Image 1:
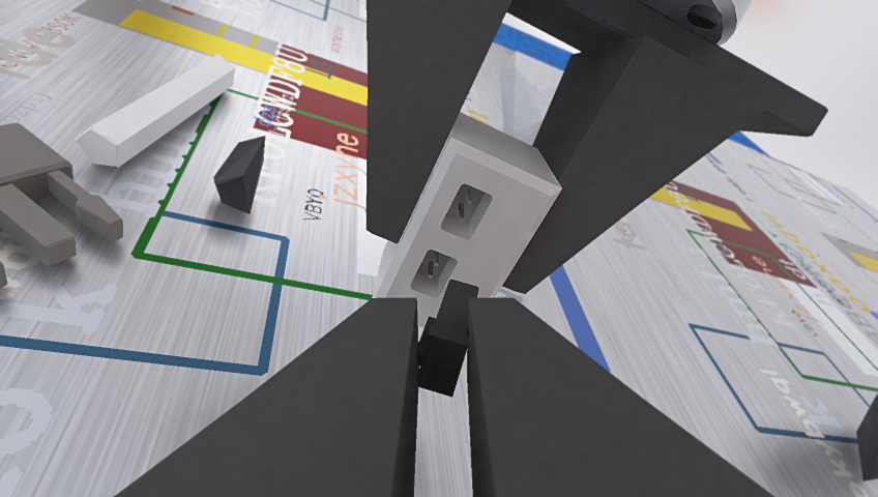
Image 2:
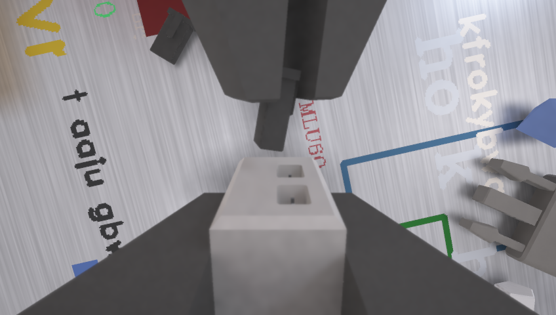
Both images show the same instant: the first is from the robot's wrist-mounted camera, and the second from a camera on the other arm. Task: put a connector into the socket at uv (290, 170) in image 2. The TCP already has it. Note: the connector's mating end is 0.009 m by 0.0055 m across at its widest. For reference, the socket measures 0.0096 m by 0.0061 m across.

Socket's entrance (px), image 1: (433, 274)
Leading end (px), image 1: (459, 302)
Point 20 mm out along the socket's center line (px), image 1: (430, 342)
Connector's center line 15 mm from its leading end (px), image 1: (443, 356)
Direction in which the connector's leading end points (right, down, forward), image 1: [0.20, -0.45, 0.87]
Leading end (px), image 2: (267, 146)
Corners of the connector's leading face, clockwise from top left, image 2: (252, 141), (274, 144), (283, 152), (259, 149)
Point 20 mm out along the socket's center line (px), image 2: (291, 83)
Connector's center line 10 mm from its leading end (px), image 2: (275, 103)
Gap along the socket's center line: 6 mm
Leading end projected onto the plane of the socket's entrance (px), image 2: (267, 170)
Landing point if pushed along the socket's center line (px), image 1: (458, 284)

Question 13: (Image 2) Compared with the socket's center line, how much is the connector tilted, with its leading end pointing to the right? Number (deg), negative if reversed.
-10

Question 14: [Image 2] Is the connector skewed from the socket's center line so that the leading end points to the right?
No

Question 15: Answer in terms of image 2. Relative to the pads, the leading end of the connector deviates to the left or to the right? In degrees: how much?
Left, 11°

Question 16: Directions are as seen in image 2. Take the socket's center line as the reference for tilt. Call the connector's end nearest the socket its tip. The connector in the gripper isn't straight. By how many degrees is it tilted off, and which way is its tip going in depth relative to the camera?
4°, tip toward the camera

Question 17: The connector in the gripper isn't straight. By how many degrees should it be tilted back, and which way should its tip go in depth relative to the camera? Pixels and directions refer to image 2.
4°, tip away from the camera

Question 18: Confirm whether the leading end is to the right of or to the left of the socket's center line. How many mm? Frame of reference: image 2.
Left, 5 mm

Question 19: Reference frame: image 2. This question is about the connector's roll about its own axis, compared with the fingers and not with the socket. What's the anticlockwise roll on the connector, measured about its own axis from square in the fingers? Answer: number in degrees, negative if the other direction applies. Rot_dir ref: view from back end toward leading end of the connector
-12

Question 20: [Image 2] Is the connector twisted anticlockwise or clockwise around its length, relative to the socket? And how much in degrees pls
Anticlockwise, 13°

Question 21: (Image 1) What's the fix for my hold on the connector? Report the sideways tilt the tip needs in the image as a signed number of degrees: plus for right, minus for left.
-11°
